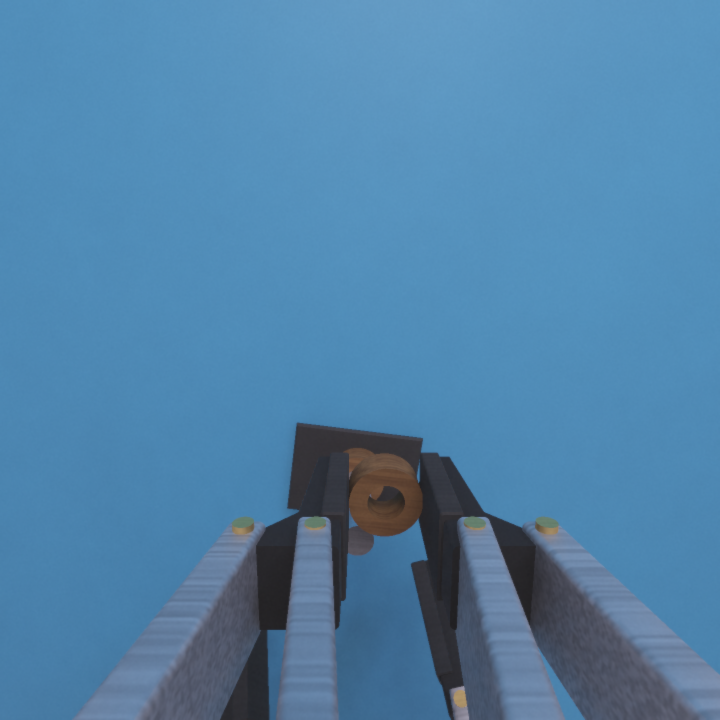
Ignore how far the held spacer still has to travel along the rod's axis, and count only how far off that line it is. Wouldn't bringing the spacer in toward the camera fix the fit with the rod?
No

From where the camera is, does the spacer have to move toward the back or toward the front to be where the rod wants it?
back

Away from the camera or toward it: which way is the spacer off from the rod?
toward

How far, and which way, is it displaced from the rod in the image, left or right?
8.8 mm right
